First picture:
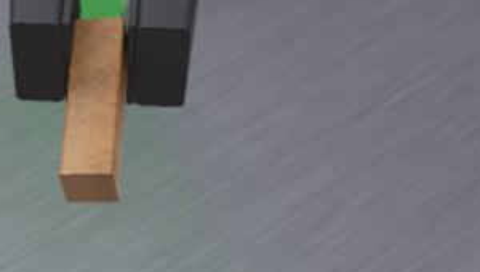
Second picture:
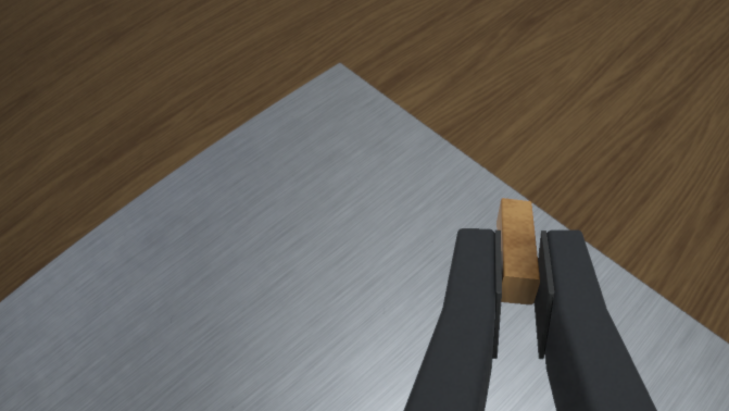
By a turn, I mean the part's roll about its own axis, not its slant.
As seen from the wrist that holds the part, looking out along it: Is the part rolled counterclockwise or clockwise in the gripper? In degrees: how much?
7.2° clockwise

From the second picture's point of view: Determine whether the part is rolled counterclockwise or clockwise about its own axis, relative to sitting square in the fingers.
clockwise

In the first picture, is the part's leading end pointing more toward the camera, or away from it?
toward
